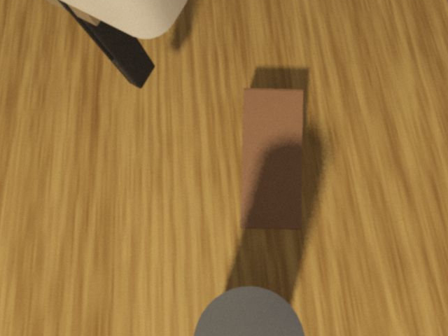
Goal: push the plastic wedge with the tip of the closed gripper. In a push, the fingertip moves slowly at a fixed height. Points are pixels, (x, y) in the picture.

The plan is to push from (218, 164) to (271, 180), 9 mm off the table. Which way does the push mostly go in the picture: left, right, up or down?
right

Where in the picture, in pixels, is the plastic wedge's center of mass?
(271, 144)

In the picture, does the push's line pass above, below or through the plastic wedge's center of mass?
Below it

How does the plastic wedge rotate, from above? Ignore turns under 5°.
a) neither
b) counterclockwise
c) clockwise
b
